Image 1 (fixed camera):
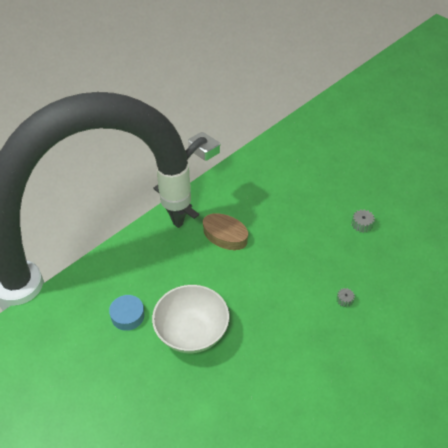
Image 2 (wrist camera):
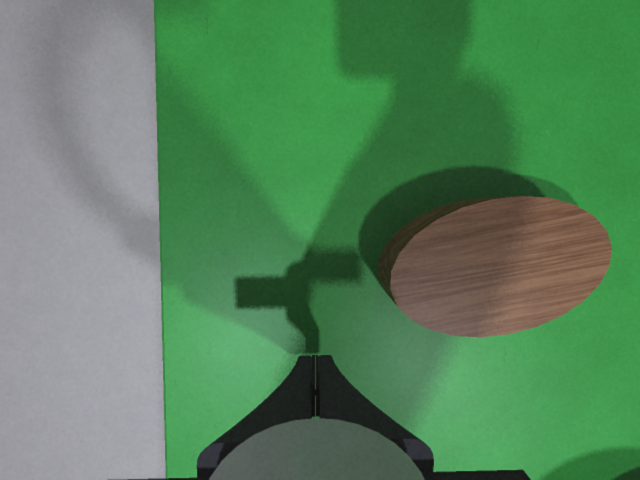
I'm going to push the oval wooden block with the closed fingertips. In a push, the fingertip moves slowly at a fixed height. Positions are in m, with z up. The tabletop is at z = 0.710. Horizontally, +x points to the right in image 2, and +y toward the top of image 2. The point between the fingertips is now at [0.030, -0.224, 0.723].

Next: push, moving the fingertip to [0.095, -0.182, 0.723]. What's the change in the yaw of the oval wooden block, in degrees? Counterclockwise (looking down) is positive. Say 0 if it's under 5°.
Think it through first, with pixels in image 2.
The push goes from [315, 368] to [454, 282].
In image 2, it goes mostly right.
The center of mass is at [484, 262].
The push's line passes through the center of mass.
Pushing right, through the center of mass, slides it with almost no turn.
Answer: 0

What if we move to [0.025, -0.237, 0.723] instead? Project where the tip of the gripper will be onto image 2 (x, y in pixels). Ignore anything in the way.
[304, 394]

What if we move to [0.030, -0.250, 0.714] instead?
[315, 406]
